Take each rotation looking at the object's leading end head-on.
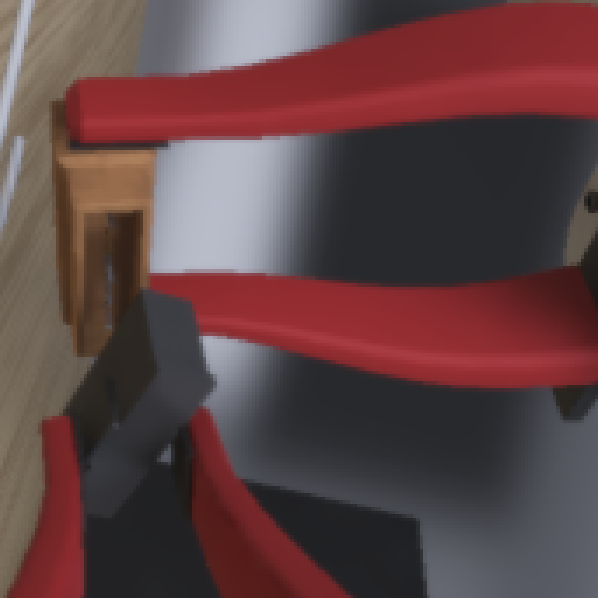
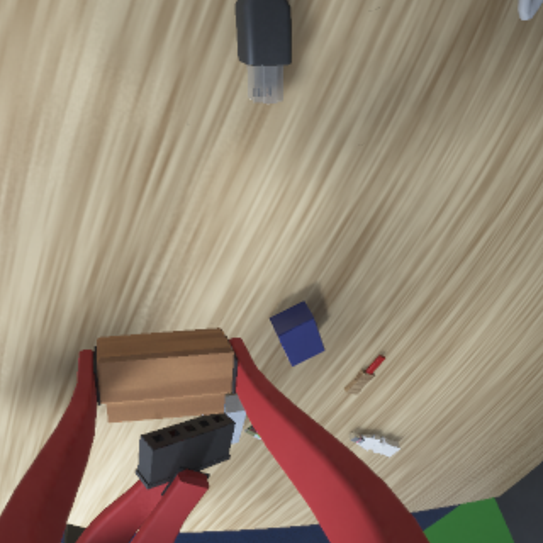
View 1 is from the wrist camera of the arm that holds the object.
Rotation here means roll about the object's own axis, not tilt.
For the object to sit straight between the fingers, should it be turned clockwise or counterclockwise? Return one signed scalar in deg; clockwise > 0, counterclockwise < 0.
+24

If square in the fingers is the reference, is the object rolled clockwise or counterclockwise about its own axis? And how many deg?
24° counterclockwise
